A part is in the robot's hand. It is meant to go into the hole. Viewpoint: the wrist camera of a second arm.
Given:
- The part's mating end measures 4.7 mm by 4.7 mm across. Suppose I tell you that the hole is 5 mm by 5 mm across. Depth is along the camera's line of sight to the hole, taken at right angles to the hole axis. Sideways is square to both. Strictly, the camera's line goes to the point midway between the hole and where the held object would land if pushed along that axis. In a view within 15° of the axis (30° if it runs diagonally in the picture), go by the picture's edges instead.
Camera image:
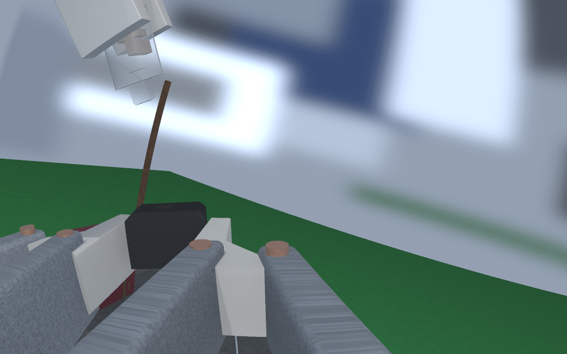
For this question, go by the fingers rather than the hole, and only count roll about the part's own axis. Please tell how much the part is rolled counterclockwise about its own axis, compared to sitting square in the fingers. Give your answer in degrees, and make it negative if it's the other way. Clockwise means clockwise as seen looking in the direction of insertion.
0
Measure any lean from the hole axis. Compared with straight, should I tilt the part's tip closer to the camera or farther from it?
Closer to the camera.
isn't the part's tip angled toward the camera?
no
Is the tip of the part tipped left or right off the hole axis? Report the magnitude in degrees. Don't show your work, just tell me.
right, 18 deg
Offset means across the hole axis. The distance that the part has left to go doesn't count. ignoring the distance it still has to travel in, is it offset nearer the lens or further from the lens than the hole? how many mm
nearer the lens, 11 mm
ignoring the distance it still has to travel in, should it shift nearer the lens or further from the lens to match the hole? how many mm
further from the lens, 11 mm
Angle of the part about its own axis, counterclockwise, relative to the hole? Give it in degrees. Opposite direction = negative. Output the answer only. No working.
-12
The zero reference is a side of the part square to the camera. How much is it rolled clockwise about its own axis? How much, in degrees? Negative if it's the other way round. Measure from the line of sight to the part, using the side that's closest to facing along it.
23
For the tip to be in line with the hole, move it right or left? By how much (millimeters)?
right, 4 mm
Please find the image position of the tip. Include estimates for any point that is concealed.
(145, 101)
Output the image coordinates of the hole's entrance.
(162, 207)
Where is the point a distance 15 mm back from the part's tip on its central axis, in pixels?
(129, 46)
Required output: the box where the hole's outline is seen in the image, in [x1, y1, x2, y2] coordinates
[153, 205, 171, 209]
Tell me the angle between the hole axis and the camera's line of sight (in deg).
79 deg
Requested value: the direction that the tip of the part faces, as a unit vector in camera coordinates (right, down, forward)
[0.20, 0.89, 0.42]
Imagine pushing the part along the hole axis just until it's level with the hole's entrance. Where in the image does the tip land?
(149, 216)
